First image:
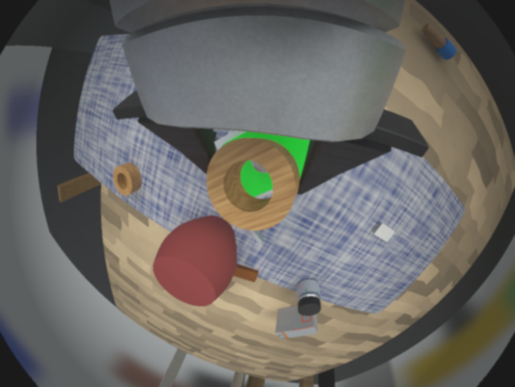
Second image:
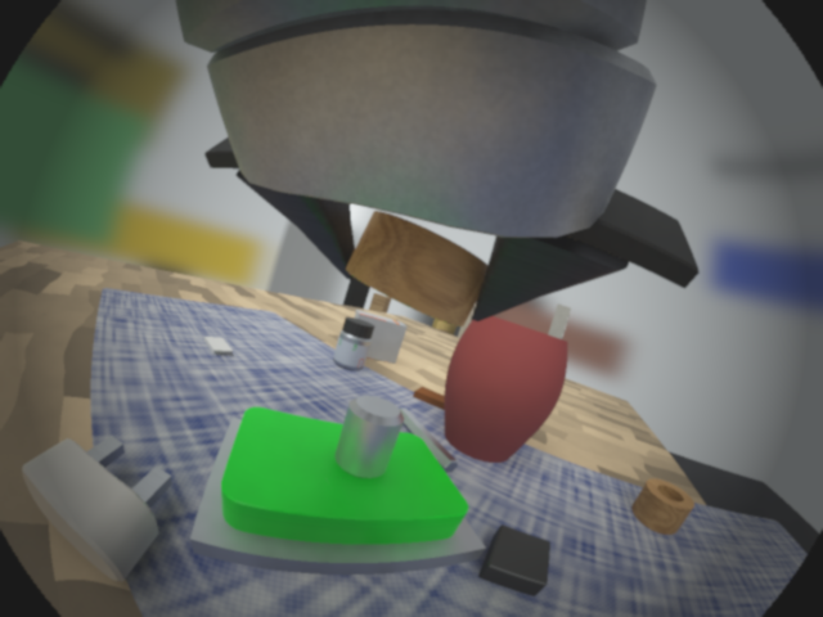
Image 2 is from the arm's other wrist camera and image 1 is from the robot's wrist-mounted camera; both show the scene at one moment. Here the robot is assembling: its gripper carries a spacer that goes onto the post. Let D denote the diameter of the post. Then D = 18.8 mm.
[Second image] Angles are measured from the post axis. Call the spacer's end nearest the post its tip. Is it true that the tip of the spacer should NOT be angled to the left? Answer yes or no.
yes
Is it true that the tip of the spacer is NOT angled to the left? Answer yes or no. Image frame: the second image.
no
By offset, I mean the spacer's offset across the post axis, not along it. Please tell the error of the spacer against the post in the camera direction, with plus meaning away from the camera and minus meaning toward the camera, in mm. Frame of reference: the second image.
+3.4 mm
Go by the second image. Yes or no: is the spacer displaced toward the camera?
No
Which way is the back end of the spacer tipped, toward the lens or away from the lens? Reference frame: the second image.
Toward the lens
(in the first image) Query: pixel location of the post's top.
(263, 160)
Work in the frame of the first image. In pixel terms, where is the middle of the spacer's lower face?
(260, 178)
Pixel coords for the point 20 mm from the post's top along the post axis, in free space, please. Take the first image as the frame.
(259, 166)
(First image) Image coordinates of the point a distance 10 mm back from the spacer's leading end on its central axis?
(254, 182)
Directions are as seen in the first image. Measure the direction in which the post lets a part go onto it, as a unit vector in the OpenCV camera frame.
[0.16, -0.34, 0.93]
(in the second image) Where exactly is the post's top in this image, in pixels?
(378, 405)
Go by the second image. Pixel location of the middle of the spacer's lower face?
(405, 296)
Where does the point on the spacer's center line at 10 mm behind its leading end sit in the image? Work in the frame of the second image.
(419, 267)
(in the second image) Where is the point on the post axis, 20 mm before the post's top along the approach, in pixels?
(396, 349)
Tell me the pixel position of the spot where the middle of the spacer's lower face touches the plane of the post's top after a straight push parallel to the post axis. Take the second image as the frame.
(372, 399)
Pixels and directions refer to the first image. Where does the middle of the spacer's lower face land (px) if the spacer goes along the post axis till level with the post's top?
(267, 165)
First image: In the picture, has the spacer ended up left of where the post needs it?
No
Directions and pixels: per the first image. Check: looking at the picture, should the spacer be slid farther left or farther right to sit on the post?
Farther left
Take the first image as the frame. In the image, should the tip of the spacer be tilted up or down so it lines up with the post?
up
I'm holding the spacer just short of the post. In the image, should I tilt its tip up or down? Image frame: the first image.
Up
